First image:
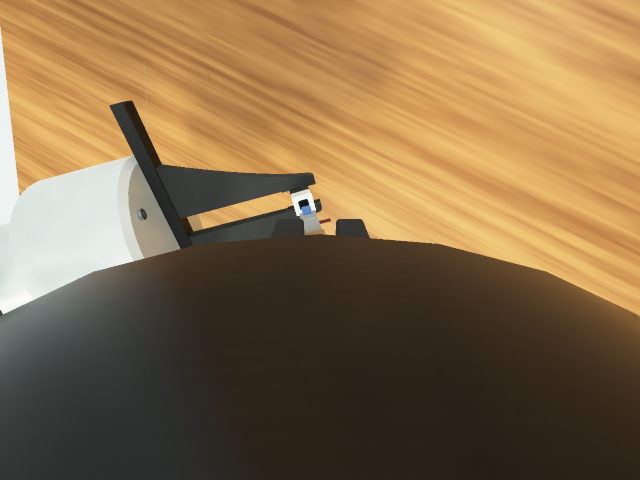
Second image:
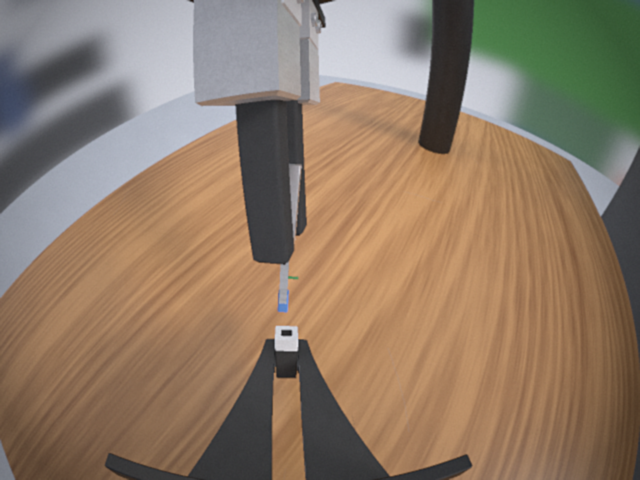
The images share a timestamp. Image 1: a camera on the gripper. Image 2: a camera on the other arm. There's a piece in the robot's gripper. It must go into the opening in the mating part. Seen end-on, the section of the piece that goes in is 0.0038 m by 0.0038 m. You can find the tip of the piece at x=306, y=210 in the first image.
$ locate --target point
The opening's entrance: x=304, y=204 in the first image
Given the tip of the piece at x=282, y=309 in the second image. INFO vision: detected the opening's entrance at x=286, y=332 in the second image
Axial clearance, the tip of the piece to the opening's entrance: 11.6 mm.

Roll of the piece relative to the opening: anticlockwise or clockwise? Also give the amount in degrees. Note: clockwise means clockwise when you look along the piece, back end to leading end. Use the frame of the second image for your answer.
Unclear from this view: somewhere between 6° clockwise and 22° anticlockwise. A closer look or another angle would help.

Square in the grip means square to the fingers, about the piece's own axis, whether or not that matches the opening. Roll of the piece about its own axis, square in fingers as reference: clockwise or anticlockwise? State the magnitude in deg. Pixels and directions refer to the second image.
Unclear from this view: probably between 11° clockwise and 17° anticlockwise. A closer look or another angle would help.

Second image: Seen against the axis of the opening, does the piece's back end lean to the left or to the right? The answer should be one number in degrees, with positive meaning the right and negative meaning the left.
1

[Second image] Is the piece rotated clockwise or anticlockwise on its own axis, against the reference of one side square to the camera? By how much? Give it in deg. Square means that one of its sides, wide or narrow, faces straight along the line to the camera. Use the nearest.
Can't tell exactly from this view: probably between 19° clockwise and 21° anticlockwise. I'd look again from closer, or from another side.
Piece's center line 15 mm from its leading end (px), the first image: x=310, y=224
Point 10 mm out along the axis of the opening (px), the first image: x=306, y=212
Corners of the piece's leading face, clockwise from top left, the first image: x=300, y=207, x=309, y=204, x=311, y=213, x=303, y=215
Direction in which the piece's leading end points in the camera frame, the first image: [-0.14, -0.45, 0.88]
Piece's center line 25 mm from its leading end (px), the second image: x=285, y=249
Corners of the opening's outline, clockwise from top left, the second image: x=281, y=329, x=291, y=329, x=292, y=336, x=281, y=336
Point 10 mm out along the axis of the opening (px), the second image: x=286, y=312
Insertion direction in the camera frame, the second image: [-0.07, 0.95, 0.31]
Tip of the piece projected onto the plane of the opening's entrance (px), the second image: x=282, y=332
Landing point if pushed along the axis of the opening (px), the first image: x=303, y=201
